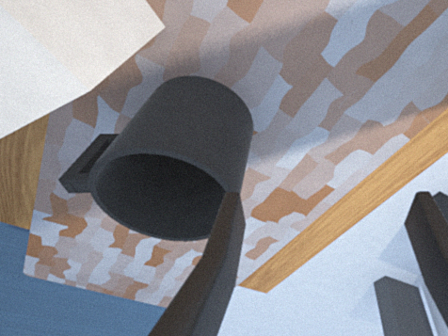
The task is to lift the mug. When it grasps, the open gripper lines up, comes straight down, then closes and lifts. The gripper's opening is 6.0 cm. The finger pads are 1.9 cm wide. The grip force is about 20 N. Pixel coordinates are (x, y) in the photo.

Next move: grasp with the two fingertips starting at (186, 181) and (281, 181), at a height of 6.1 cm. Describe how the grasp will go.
It's held firmly, and lifts cleanly.
